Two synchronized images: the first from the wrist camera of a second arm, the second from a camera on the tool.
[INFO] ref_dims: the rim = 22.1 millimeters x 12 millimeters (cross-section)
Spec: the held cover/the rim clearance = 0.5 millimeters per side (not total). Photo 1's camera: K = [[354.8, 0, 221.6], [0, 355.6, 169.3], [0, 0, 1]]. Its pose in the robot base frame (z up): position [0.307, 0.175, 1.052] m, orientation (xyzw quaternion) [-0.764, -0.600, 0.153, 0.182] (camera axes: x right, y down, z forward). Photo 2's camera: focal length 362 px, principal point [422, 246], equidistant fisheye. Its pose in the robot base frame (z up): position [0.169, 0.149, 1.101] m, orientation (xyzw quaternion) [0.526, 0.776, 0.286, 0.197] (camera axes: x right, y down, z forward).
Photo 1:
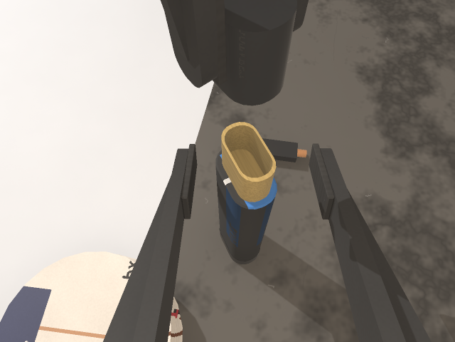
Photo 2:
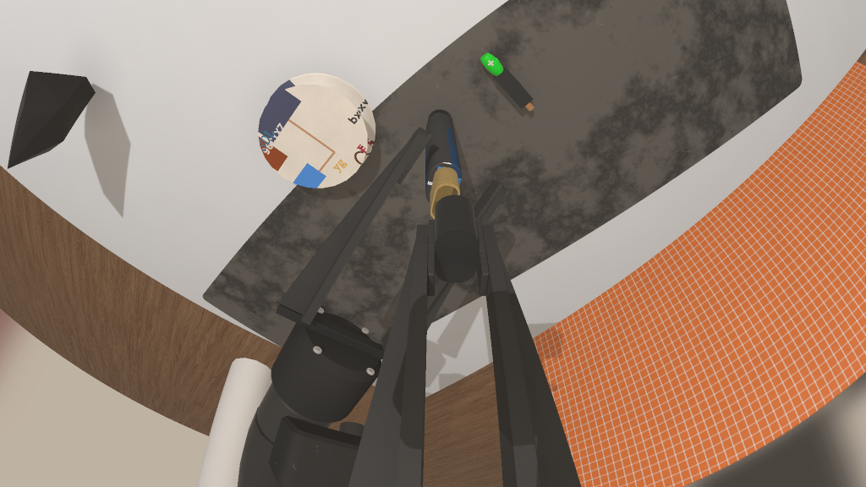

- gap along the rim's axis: 27 mm
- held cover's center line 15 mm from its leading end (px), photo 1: [239, 19]
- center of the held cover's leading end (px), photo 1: [238, 68]
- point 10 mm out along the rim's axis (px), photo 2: [445, 215]
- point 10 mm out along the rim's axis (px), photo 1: [249, 132]
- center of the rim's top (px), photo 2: [444, 202]
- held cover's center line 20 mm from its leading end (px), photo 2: [456, 254]
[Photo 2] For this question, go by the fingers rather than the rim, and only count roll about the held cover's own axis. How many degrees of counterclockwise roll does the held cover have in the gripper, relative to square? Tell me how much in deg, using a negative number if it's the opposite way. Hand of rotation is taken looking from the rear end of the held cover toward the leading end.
0
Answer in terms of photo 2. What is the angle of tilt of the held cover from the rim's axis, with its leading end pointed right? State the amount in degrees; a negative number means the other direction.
1
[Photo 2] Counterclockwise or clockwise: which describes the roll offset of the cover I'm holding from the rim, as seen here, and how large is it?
Counterclockwise, 11°.
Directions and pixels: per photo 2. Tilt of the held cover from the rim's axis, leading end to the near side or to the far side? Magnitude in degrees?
0°
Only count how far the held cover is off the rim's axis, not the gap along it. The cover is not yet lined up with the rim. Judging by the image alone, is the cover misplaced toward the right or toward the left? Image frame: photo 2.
Toward the right
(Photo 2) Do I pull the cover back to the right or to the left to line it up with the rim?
left
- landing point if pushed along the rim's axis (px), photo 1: [236, 127]
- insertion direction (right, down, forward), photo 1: [0.01, 0.46, 0.89]
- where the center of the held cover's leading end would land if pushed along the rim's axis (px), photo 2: [450, 187]
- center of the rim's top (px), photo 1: [248, 150]
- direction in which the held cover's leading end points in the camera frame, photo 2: [0.03, -0.65, 0.76]
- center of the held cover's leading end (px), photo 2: [453, 221]
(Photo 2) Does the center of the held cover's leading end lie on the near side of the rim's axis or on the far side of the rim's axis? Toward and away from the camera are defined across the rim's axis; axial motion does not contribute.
near side
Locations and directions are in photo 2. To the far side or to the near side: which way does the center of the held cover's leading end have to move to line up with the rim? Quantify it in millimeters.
far side, 9 mm
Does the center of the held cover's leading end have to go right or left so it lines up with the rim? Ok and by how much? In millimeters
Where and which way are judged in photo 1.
right, 4 mm
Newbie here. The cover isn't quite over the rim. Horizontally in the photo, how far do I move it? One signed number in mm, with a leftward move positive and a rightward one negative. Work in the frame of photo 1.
-4 mm
